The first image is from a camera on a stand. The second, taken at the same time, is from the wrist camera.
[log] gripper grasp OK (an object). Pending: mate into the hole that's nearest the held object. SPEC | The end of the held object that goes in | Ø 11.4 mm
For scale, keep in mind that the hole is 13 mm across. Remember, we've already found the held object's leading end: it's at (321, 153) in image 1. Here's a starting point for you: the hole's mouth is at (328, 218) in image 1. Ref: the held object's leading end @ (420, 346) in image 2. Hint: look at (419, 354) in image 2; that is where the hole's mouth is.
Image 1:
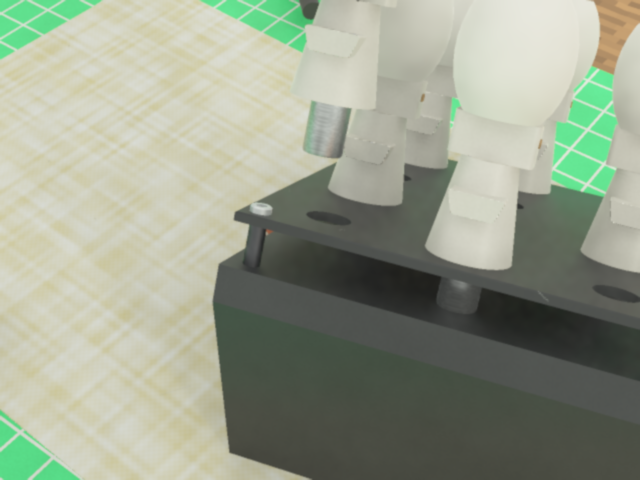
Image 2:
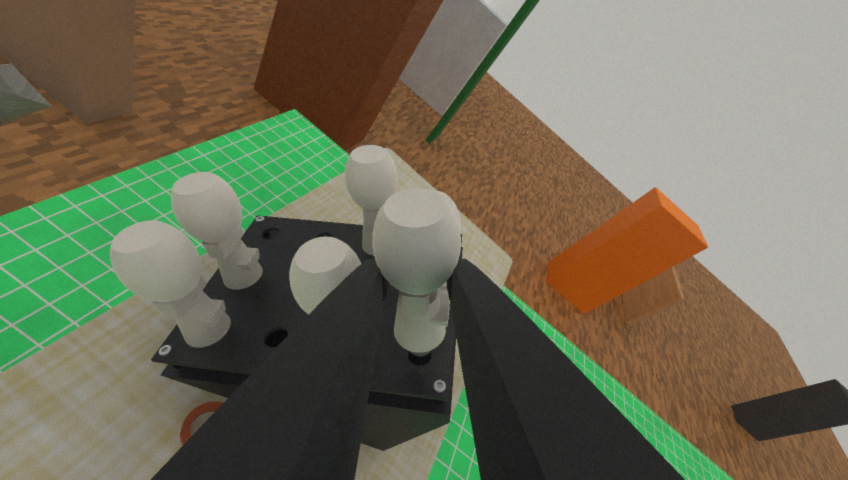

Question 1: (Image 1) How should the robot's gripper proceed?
Shift the object 5 mm right. Then slide it straight in.
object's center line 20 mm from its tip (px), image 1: (335, 82)
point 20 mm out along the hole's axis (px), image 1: (342, 149)
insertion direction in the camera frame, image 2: [0.00, 0.73, 0.69]
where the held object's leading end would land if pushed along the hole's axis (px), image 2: (420, 363)
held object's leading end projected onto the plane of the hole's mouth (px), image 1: (310, 214)
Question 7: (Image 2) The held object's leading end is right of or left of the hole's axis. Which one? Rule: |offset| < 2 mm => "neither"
neither
